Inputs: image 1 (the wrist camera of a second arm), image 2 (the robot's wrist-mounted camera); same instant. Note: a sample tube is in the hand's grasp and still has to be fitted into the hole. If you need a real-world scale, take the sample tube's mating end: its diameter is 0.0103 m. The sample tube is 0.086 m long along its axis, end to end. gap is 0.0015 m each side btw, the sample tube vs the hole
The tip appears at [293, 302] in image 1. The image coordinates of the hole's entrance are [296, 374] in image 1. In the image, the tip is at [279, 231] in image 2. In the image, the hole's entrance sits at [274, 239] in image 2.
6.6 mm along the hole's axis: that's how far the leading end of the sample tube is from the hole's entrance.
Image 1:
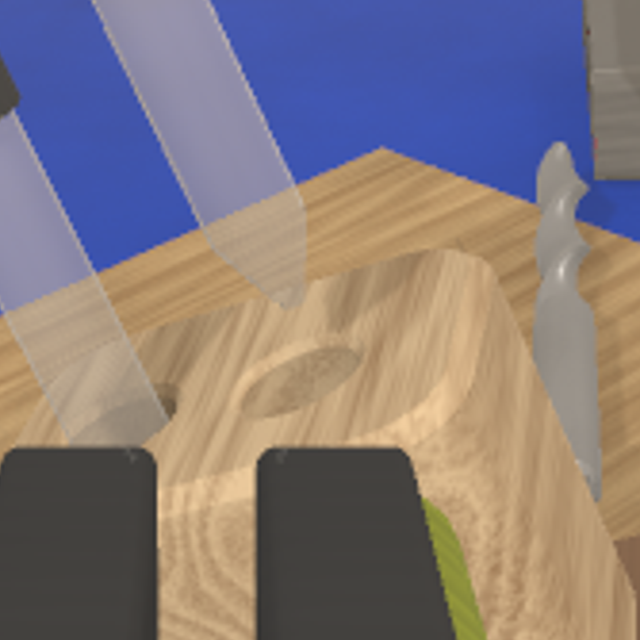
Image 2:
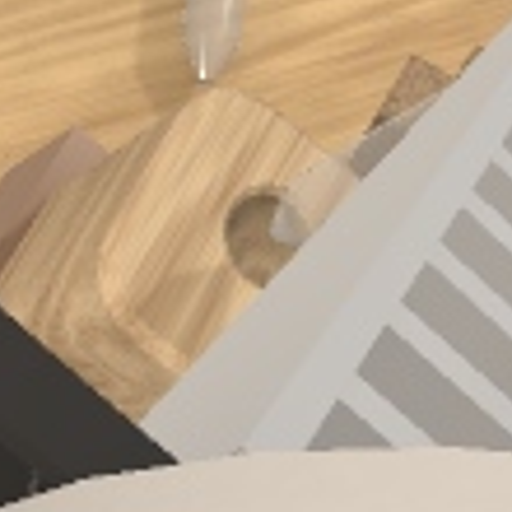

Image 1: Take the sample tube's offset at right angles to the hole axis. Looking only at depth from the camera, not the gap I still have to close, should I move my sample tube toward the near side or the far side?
Toward the near side.
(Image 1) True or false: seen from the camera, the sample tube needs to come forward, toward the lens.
True
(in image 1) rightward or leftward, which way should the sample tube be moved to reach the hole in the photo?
leftward
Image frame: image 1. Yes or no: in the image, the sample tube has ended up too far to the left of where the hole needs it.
No
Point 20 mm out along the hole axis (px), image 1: [216, 206]
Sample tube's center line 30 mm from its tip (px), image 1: [172, 45]
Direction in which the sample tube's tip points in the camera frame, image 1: [0.41, 0.87, 0.27]
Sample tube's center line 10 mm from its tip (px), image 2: [320, 209]
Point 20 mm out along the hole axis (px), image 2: [355, 198]
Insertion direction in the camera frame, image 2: [-0.60, 0.37, 0.71]
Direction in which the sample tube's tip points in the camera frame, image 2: [-0.60, 0.39, 0.69]
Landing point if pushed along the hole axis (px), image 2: [253, 244]
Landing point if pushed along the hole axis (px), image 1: [319, 356]
